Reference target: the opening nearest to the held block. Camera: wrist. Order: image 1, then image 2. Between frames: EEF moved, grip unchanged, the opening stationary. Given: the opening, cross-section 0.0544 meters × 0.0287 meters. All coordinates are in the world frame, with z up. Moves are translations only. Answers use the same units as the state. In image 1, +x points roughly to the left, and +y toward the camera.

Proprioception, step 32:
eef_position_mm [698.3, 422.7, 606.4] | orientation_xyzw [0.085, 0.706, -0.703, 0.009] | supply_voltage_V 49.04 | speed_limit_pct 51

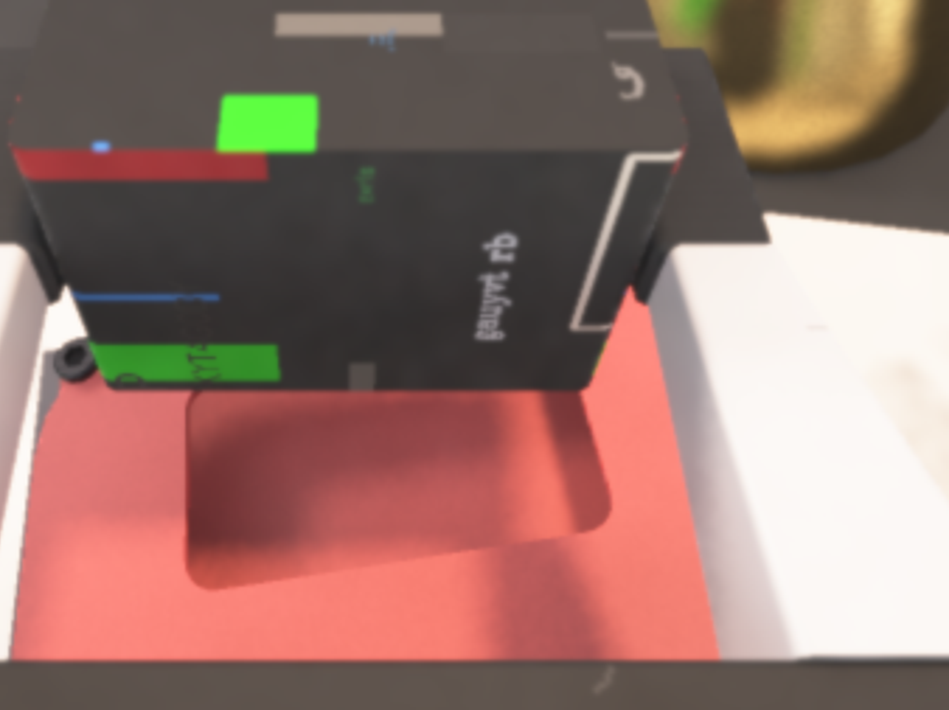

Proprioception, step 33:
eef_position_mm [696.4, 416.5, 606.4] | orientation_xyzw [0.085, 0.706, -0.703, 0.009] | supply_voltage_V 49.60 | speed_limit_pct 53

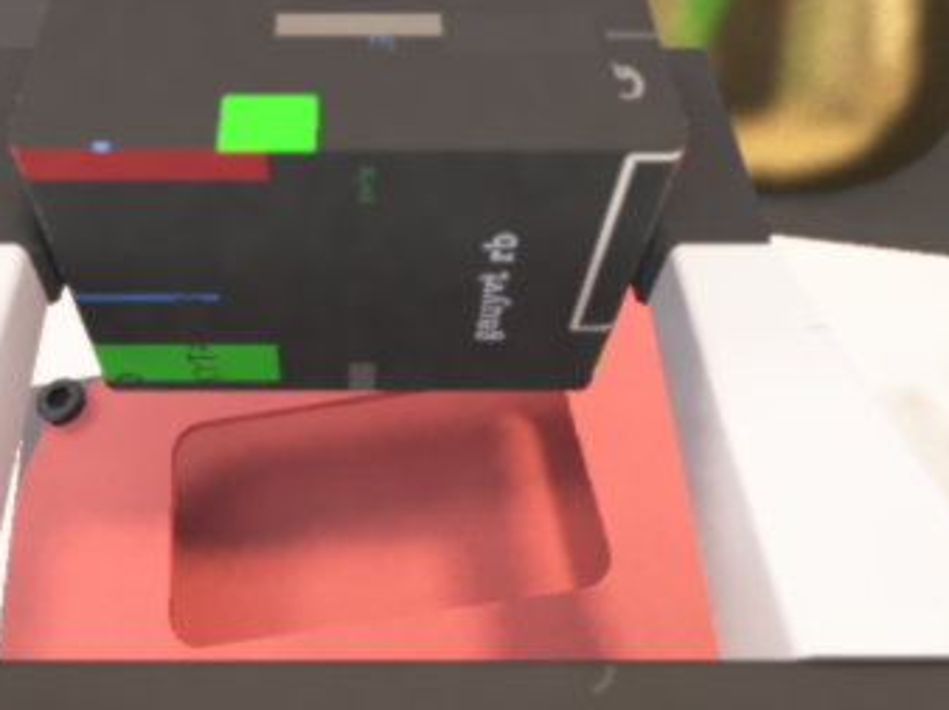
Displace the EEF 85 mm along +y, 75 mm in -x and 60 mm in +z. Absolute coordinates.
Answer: [621.4, 501.5, 666.4]
